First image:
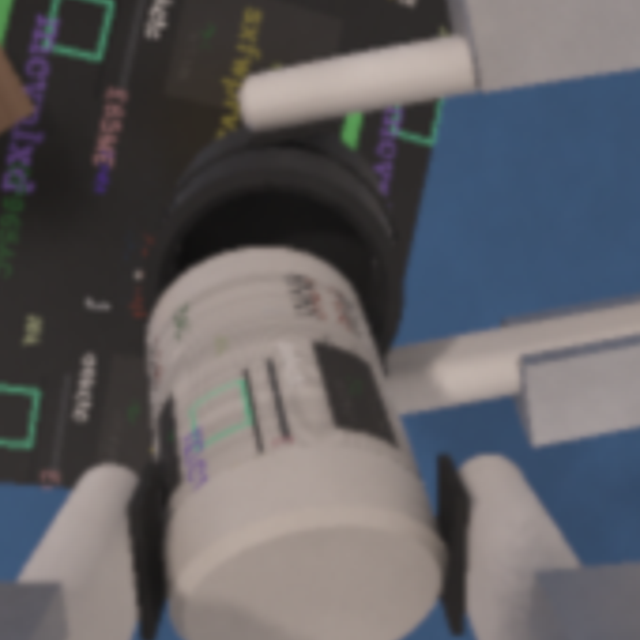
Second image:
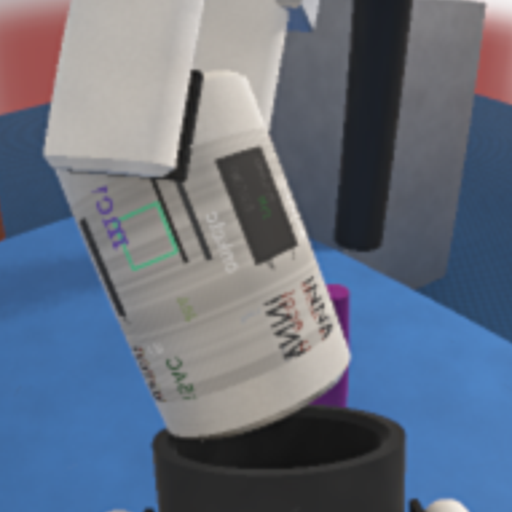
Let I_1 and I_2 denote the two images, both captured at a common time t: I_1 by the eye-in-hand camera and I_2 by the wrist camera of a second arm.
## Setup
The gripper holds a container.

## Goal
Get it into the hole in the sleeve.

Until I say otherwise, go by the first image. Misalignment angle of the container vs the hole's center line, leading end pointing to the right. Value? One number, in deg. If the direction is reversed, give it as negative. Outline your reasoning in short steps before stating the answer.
Leading end at (254, 332)
50 mm back along its center line: (294, 517)
If it were straight, that would be at (239, 449)
The difference has a component of 63.3 px to the right
At about 6.11 px/mm, that's 63.3 / 6.11 = 10.4 mm
Its tail end leans asin(10.4 / 50) = 12° that way, so its leading end points to the left
Answer: -12

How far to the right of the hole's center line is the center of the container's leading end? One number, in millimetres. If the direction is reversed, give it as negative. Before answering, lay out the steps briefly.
Leading end at (254, 332), hole at (272, 297)
Gap along the axis ≈ 7.9 mm
Pushed straight in, it lands at (256, 318)
Its miss has a component of 13.5 px to the left
Scale that way ≈ 4.64 px/mm
Offset = 13.5 / 4.64 = 2.9 mm
Answer: -2.9

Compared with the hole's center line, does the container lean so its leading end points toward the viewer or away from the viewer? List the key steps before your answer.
Leading end at (254, 332)
50 mm back along its center line: (294, 517)
If it were straight, that would be at (239, 449)
The difference has a component of 71.0 px away from the viewer
At about 5.2 px/mm, that's 71.0 / 5.2 = 13.7 mm
Its tail end leans asin(13.7 / 50) = 16° that way, so its leading end points toward the viewer
Answer: toward

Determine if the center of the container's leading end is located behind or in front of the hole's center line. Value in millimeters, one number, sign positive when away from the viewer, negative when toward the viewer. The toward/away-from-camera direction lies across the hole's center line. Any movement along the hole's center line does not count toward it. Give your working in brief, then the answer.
The first image: leading end at (254, 332), hole at (272, 297)
The second image: leading end at (260, 395), hole at (278, 433)
Let g be the gap along the axis, d the offset away from the first image's camera, and s the offset to the right in the first image
s ≈ -2.9 mm
In the first image it looks 7.6 mm out along the axis: 0.34 g + 0.94 d + 0.02 s = 7.6
In the second image it looks 8.9 mm out along the axis: 0.96 g + 0.09 d - 0.25 s = 8.9
Solving: g = 8.0 mm, d = 5.2 mm
Answer: +5.2
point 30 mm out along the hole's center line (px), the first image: (267, 352)
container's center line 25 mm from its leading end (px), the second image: (218, 294)
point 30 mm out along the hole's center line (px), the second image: (274, 299)
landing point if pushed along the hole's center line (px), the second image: (261, 428)

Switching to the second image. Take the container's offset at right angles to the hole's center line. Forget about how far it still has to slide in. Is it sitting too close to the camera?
No

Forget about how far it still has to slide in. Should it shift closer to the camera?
Yes
